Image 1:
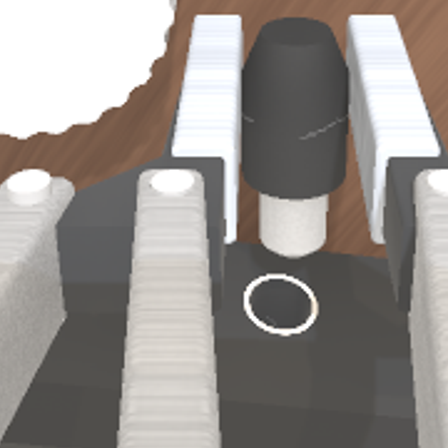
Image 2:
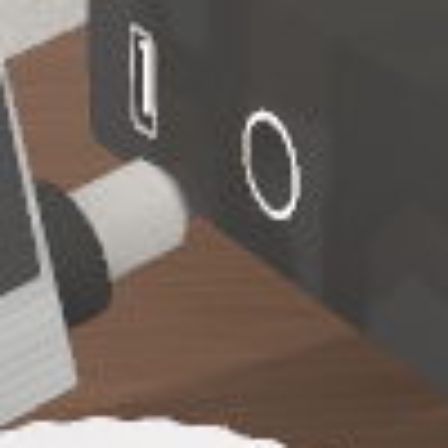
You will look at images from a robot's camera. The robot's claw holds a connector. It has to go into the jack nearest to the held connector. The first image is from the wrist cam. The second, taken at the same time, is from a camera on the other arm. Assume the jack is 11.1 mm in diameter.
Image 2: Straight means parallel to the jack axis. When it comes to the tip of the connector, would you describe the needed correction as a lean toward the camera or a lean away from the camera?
Toward
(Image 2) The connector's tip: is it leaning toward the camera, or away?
away
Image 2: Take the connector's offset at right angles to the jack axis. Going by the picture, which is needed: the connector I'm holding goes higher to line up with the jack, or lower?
higher
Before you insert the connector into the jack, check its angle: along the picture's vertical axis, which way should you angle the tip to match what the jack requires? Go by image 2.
Down
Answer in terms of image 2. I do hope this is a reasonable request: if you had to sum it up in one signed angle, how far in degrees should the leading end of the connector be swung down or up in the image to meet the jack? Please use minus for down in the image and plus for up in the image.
-12.6°
